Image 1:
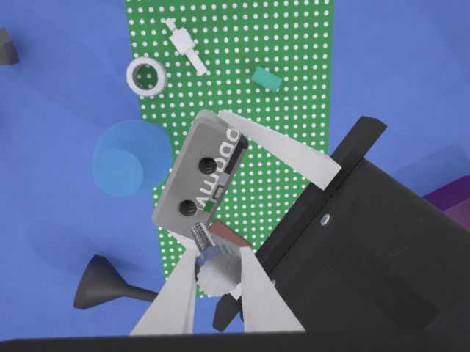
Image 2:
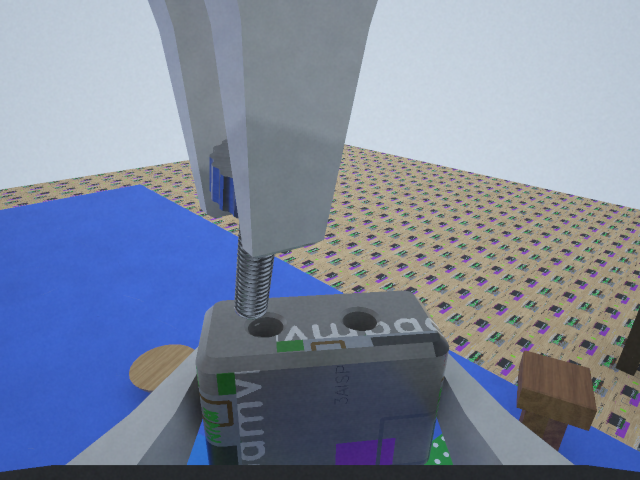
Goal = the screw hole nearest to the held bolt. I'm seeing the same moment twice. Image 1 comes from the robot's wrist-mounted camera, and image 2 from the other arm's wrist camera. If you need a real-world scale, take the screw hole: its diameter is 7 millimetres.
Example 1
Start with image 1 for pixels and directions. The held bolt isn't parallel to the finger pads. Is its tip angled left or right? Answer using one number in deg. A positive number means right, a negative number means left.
-17
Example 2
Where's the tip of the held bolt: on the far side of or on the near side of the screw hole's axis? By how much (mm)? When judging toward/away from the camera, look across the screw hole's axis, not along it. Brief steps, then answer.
Image 1: tip at (197, 229), screw hole at (187, 209)
Image 2: tip at (250, 307), screw hole at (265, 324)
Let g be the gap along the axis, d the offset away from image 1's camera, and s the offset to the right in image 1
s ≈ 5.2 mm
In image 1 it looks 6.5 mm out along the axis: 0.41 g + 0.91 d - 0.05 s = 6.5
In image 2 it looks 3.1 mm out along the axis: 0.81 g - 0.13 d - 0.56 s = 3.1
Solving: g = 8.0 mm, d = 3.8 mm
So: Far side, 3.8 mm
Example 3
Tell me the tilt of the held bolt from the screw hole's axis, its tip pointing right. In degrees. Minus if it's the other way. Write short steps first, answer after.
Tip at (197, 229)
20 mm back along its center line: (212, 257)
If it were straight, that would be at (193, 259)
The difference has a component of 18.1 px right
At about 3.2 px/mm, that's 18.1 / 3.2 = 5.7 mm
Its rear end leans asin(5.7 / 20) = 17° that way, so its tip points left
So: -17
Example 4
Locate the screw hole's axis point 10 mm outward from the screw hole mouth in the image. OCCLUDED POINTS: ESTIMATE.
(185, 220)
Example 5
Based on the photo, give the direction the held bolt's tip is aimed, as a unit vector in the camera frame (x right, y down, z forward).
[-0.34, -0.30, 0.89]
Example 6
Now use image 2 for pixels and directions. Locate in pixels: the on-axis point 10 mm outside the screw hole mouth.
(263, 280)
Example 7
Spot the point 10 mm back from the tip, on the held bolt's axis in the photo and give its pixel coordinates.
(254, 265)
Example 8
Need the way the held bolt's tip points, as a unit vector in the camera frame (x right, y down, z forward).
[-0.17, 0.77, 0.62]
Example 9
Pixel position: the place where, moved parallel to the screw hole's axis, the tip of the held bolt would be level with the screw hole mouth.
(253, 344)
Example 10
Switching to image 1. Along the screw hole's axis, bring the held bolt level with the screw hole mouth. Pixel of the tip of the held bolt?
(199, 219)
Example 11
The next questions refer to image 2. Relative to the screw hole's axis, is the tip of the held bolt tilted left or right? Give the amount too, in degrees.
Left, 6°
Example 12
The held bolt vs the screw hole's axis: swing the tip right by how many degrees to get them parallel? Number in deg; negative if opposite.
6
